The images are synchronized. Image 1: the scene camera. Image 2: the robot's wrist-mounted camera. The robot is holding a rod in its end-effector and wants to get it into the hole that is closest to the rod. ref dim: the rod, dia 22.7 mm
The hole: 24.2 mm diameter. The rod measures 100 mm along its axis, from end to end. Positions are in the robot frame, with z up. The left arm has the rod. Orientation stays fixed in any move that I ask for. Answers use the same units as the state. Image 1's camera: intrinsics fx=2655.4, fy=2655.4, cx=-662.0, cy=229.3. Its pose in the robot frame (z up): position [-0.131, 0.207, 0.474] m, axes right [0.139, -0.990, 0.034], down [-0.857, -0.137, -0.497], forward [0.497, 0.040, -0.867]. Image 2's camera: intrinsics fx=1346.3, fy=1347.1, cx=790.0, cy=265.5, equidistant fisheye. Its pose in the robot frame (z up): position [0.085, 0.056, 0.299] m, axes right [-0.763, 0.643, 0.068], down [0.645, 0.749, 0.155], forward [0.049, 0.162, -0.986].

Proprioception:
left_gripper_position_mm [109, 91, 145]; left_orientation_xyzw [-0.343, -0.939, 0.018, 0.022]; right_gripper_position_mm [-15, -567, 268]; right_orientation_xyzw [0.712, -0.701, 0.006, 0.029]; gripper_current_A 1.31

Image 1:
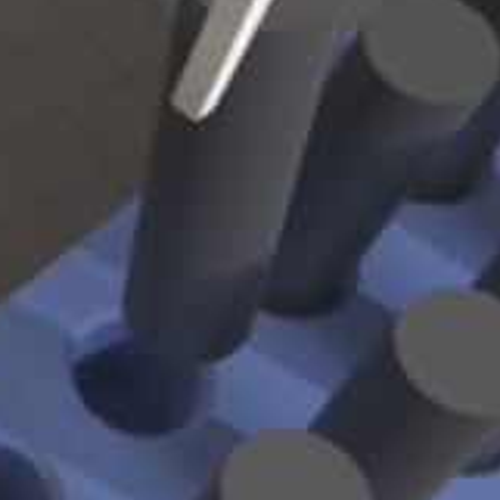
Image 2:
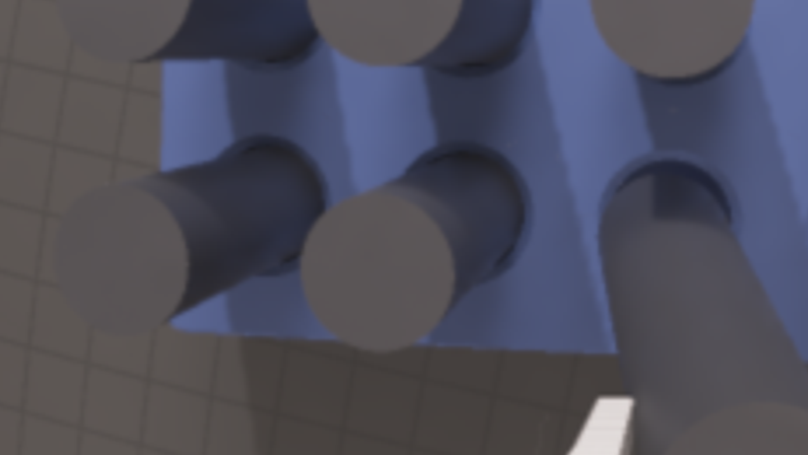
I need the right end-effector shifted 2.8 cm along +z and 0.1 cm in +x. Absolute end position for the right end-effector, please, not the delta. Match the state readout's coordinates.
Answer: [-14, -567, 296]

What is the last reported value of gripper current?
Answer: 1.31 A

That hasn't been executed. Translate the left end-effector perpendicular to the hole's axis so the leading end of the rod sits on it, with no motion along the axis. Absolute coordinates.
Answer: [109, 92, 145]
